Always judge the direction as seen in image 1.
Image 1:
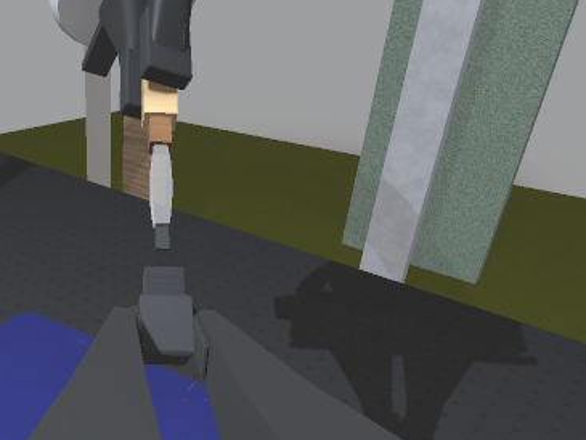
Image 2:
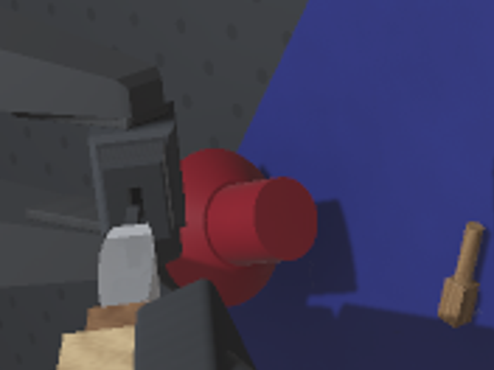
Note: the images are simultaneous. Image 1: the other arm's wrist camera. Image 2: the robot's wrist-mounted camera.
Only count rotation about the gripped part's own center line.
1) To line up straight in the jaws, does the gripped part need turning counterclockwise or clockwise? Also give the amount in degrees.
Clockwise, 19 deg
